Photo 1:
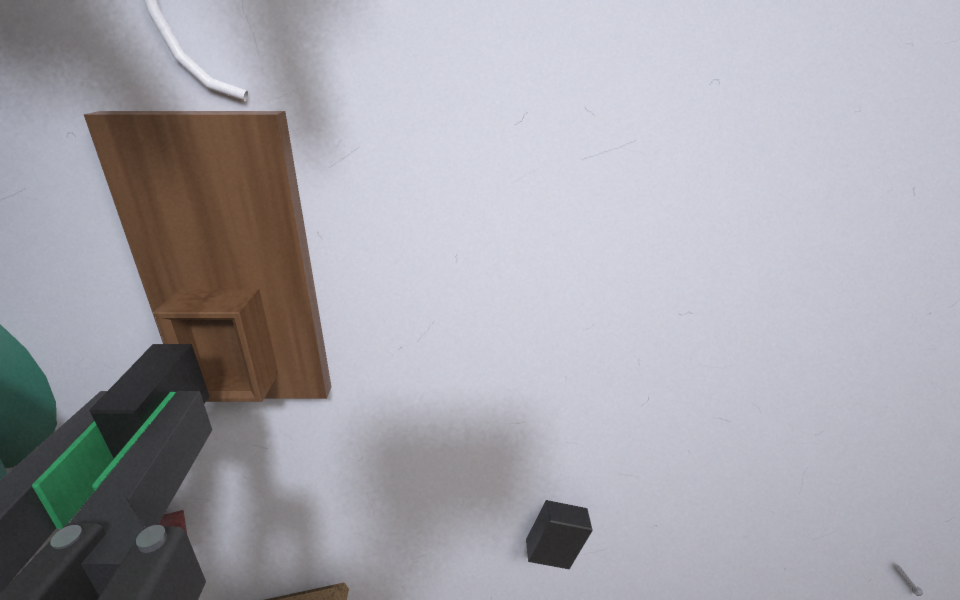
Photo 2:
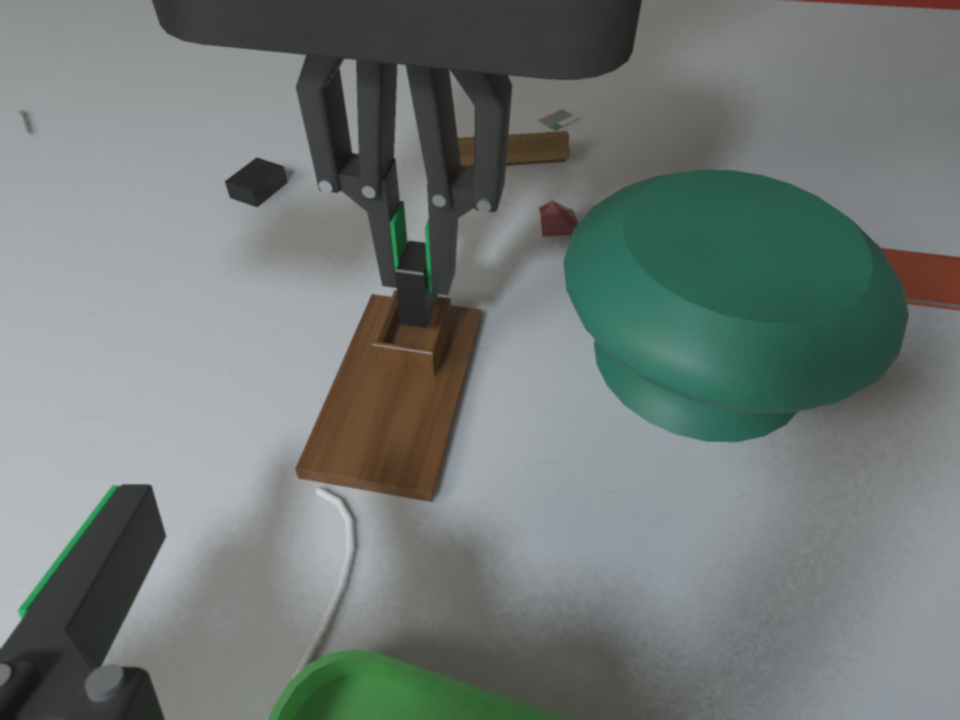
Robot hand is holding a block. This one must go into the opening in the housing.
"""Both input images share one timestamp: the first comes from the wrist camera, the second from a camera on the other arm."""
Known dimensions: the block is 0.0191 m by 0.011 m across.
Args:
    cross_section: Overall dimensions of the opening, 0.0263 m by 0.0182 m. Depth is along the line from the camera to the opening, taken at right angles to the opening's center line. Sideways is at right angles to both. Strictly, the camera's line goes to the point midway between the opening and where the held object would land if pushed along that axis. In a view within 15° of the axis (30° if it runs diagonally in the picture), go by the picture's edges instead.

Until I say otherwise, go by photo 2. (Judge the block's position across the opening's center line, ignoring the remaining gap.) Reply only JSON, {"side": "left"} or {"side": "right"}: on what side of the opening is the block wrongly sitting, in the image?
{"side": "right"}

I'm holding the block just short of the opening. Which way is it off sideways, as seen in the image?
Right.

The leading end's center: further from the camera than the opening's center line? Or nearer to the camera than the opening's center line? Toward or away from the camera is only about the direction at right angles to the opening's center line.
Nearer

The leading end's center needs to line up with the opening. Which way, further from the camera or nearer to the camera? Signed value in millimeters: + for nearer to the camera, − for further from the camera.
-2.9

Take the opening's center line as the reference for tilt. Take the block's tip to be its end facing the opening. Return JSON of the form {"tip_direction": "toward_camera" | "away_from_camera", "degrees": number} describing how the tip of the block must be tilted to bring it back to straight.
{"tip_direction": "away_from_camera", "degrees": 2}

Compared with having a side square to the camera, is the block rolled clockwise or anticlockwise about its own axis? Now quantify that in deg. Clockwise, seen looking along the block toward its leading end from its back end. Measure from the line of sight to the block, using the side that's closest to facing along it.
17 degrees clockwise
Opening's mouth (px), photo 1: (209, 360)
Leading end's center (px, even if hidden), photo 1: (183, 369)
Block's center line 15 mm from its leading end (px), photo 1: (154, 405)
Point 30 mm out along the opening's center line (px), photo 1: (154, 428)
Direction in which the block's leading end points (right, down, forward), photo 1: [0.00, -0.50, 0.87]
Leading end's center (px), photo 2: (419, 311)
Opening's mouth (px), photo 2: (412, 320)
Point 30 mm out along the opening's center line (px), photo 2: (407, 264)
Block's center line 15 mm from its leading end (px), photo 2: (417, 282)
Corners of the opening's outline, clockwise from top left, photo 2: (399, 295), (441, 301), (426, 346), (382, 339)
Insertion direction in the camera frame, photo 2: [-0.01, 0.66, 0.75]
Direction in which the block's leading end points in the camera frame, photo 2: [-0.02, 0.69, 0.73]
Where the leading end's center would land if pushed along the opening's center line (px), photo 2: (420, 324)
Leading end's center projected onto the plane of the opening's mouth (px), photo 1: (195, 355)

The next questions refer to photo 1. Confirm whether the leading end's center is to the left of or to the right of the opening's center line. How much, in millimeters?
4.0 mm left
